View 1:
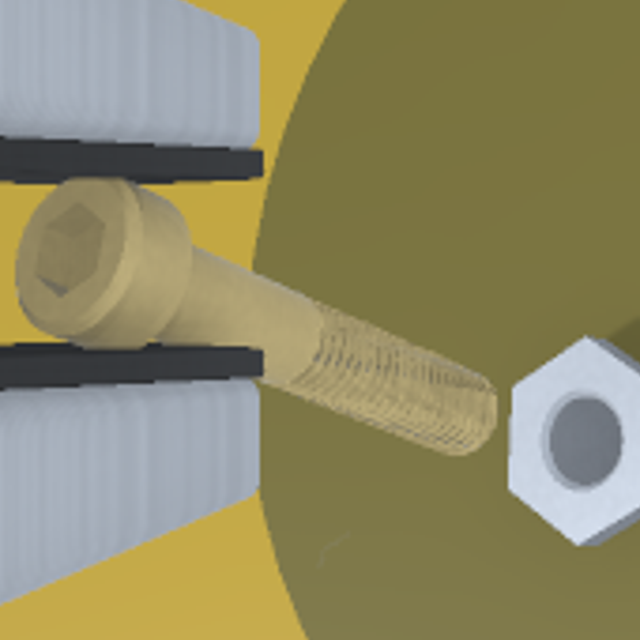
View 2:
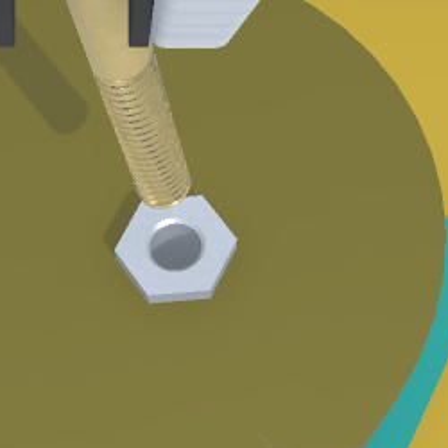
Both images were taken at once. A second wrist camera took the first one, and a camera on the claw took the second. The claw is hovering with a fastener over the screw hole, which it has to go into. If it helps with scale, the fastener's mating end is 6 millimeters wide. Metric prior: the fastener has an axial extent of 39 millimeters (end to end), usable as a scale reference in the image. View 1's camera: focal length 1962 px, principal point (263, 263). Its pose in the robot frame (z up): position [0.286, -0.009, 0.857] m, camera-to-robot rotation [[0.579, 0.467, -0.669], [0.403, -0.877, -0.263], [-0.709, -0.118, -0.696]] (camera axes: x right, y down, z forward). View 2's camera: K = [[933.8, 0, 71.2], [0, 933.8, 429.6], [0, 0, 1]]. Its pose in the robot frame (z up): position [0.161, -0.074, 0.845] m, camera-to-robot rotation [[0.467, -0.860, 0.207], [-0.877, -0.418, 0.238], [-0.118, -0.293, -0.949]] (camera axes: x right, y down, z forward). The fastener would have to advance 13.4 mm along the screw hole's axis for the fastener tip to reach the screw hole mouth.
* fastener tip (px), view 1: (463, 414)
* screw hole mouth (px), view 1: (581, 440)
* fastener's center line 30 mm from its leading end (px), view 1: (175, 293)
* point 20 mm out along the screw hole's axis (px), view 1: (398, 423)
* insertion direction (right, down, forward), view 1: [0.71, 0.12, 0.70]
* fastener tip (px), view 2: (164, 187)
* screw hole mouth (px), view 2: (175, 244)
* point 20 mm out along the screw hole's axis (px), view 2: (173, 151)
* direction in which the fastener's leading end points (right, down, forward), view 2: [0.28, 0.37, 0.89]
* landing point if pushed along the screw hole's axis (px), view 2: (167, 246)
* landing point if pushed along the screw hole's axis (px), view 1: (581, 426)
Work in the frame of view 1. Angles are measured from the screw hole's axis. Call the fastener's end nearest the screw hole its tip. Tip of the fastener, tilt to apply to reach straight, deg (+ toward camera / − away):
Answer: 5°
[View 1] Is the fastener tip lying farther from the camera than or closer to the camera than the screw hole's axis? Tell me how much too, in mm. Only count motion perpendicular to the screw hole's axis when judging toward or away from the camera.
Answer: farther, 0.1 mm
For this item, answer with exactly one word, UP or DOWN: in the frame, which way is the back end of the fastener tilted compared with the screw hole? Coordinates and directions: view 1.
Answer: UP
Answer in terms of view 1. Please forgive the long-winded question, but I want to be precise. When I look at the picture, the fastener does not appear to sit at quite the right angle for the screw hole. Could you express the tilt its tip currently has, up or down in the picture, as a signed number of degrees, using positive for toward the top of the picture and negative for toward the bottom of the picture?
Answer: -10°
